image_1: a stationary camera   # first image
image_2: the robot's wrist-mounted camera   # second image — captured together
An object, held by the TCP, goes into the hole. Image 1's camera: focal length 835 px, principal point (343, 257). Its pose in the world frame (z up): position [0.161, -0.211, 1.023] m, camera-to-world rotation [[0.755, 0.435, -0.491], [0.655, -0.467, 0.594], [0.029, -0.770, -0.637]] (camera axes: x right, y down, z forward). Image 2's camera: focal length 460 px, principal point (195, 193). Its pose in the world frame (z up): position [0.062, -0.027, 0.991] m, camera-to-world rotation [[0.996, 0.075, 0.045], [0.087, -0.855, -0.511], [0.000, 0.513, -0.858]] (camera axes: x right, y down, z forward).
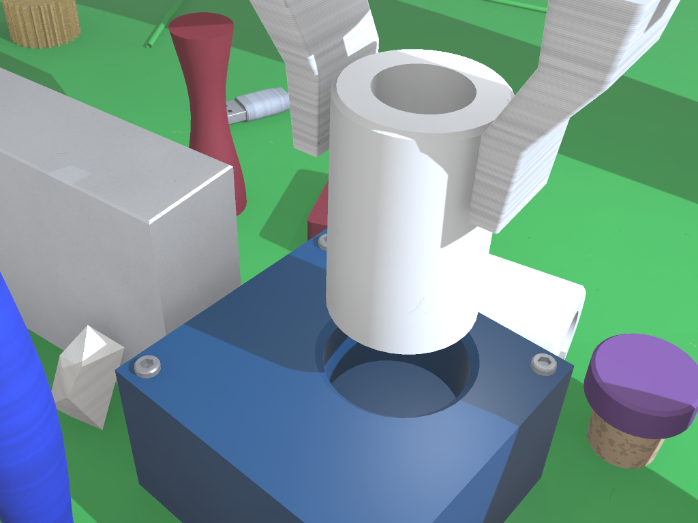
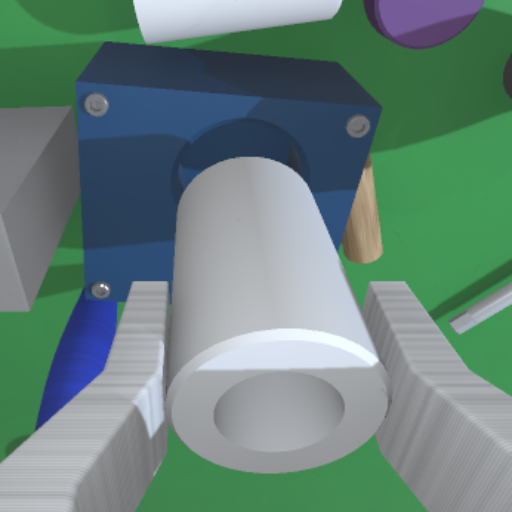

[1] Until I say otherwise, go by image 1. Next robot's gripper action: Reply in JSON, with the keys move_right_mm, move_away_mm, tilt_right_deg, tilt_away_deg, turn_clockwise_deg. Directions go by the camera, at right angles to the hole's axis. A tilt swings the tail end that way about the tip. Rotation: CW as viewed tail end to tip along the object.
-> {"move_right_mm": 0.1, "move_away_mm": 0.0, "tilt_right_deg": 0, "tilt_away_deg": 0, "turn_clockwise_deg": 0}
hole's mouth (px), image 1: (397, 353)
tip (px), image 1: (402, 299)
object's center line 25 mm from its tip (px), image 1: (410, 212)
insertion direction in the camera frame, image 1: [-0.03, 0.77, 0.64]
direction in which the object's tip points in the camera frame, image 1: [-0.03, 0.77, 0.64]
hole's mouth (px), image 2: (240, 183)
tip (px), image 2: (245, 218)
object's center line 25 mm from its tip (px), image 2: (256, 284)
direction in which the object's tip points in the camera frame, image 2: [0.00, -0.51, 0.86]
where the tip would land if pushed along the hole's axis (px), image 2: (239, 183)
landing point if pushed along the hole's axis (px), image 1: (396, 353)
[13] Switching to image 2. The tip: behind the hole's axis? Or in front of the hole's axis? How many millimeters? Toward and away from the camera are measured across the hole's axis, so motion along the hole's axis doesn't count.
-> 0 mm
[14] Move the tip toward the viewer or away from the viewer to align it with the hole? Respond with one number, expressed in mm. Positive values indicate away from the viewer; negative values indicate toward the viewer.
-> 0
